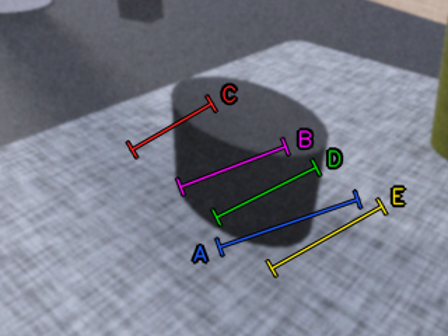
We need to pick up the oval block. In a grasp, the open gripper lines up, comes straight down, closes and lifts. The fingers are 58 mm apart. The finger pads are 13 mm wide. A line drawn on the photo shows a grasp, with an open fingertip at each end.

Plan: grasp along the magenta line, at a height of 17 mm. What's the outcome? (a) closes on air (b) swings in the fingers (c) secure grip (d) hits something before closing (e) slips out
c
